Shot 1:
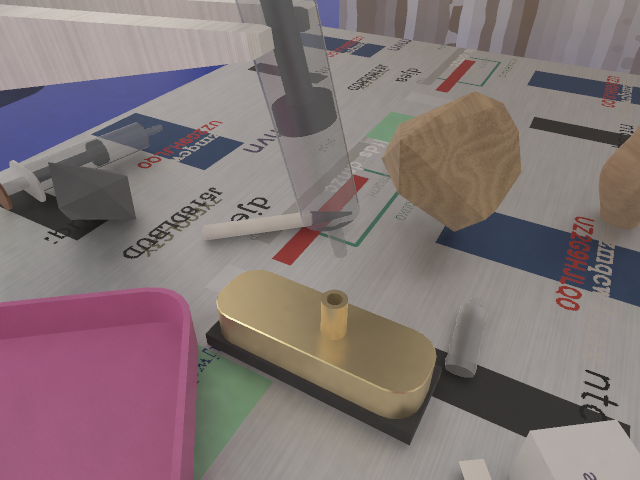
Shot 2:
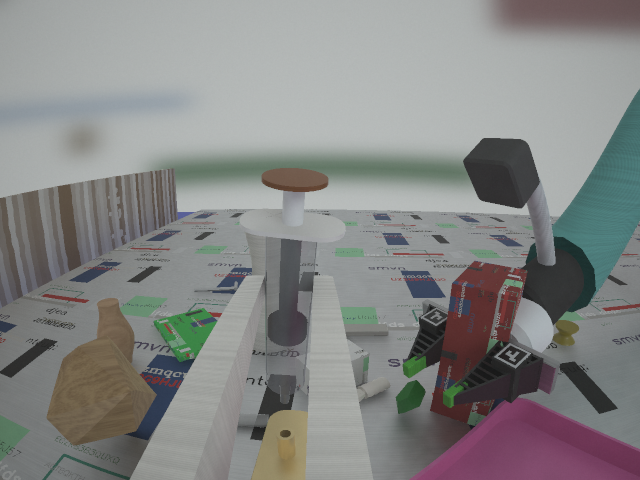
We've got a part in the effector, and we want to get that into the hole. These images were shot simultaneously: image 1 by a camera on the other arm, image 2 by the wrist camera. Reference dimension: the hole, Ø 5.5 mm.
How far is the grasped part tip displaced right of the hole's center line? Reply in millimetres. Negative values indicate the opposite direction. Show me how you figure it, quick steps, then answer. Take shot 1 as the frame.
Tip at [340, 253], hole at [334, 299]
Gap along the axis ≈ 20.7 mm
Pushed straight in, it lands at [338, 302]
Its miss has a component of 4.4 px right
Scale that way ≈ 3.03 px/mm
Offset = 4.4 / 3.03 = 1.5 mm
So: +1.5
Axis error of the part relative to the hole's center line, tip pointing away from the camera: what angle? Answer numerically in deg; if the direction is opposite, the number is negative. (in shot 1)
0
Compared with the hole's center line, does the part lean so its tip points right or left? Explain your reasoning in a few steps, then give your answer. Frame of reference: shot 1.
Tip at [340, 253]
50 mm back along its center line: [300, 97]
If it were straight, that would be at [347, 93]
The difference has a component of 46.8 px left
At about 4.15 px/mm, that's 46.8 / 4.15 = 11.3 mm
Its back end leans asin(11.3 / 50) = 13° that way, so its tip points right
So: right
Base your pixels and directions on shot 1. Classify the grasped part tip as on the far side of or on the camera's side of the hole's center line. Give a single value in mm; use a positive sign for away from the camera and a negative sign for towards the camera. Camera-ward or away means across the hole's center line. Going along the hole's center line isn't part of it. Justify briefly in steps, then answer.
Shot 1: tip at [340, 253], hole at [334, 299]
Shot 2: tip at [284, 400], hole at [285, 433]
Let g be the gap along the axis, d the offset away from shot 1's camera, and s the offset to the right in shot 1
s ≈ 1.5 mm
In shot 1 it looks 13.7 mm out along the axis: 0.71 g + 0.71 d = 13.7
In shot 2 it looks 0.9 mm across the axis (right is positive): -0.97 d - 0.25 s = 0.9
Solving: g = 20.6 mm, d = -1.3 mm
So: -1.3
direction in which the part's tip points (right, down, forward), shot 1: [0.22, 0.78, 0.59]
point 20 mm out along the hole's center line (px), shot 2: [283, 404]
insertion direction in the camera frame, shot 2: [0.00, 0.97, 0.24]
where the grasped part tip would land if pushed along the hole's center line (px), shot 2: [287, 431]
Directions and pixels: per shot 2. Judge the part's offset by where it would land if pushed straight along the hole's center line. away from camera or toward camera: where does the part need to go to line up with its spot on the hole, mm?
toward camera, 1.8 mm
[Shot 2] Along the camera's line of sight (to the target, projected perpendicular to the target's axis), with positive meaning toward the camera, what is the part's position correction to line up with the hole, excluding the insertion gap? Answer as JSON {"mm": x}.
{"mm": 1.8}
